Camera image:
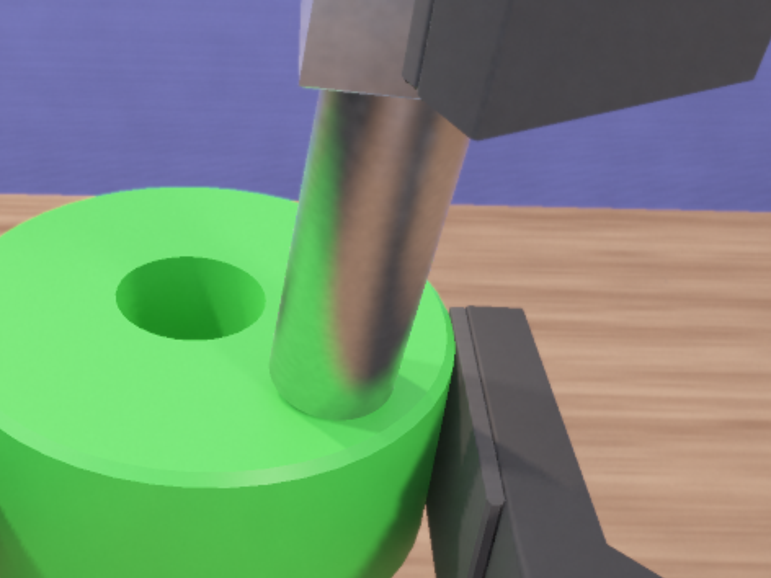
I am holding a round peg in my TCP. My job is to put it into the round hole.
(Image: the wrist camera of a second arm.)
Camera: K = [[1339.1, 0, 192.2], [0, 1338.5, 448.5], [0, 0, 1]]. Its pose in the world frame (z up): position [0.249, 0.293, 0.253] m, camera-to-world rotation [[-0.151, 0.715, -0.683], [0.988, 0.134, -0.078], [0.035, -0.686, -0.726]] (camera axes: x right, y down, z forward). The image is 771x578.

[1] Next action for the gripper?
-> Swing the round peg's rear end 3° to the left and 13° further from the camera, pivoting on its leading end. Move the round peg 14.7 mm to the left and 13.0 mm further from the camera. Then push it straight in.

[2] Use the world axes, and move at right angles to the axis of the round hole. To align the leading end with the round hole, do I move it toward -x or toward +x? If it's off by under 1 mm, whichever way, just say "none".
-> -x

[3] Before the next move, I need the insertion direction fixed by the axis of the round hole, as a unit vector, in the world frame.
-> [0.11, 0.02, -0.99]

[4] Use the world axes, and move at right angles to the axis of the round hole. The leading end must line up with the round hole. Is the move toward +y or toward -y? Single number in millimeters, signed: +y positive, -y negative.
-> -15.5
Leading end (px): x=332, y=370
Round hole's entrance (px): x=190, y=296
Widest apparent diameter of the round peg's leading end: 128 px
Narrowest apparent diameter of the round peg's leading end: 95 px
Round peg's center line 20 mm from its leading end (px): x=369, y=216
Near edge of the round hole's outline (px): x=184, y=340
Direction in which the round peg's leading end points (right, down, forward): [-0.08, 0.60, 0.80]
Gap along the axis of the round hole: 1.5 mm
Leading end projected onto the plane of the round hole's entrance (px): x=330, y=382
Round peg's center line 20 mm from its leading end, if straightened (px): x=356, y=184
